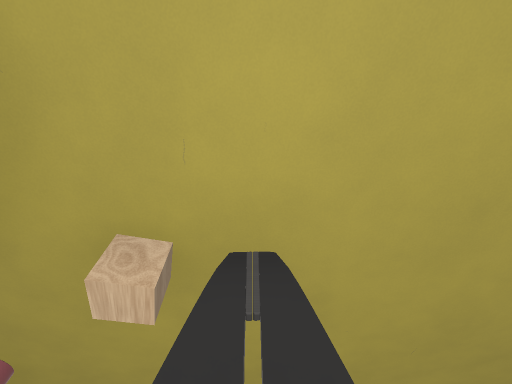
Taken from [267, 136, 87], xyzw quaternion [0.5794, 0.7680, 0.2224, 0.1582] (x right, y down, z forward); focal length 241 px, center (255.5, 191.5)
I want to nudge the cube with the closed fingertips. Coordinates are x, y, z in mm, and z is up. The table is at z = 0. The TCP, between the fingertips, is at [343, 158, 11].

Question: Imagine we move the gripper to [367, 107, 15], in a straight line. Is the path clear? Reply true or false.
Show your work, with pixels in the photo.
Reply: Path of the gripper's tip: [252, 254] to [126, 276]
Height above the table: 11 mm to 15 mm
After 24 mm, a finger hits the cube at [153, 288].
Answer: false
